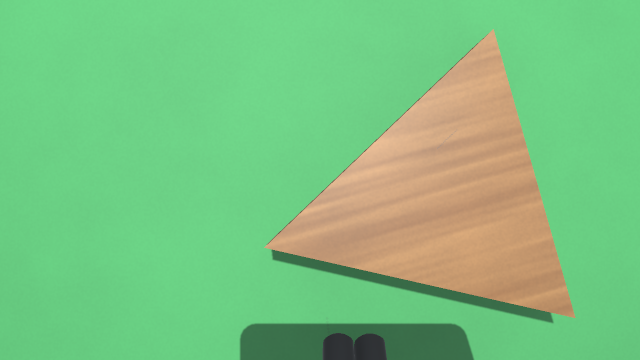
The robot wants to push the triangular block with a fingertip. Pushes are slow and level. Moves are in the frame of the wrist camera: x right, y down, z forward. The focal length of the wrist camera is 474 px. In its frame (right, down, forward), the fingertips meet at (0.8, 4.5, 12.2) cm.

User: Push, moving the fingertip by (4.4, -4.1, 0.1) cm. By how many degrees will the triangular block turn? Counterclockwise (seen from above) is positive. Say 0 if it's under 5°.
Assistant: 30

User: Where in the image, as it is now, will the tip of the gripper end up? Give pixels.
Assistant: (522, 195)

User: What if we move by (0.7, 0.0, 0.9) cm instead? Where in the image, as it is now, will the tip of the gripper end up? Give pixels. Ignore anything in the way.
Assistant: (374, 344)

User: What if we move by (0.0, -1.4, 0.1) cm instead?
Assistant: (350, 301)
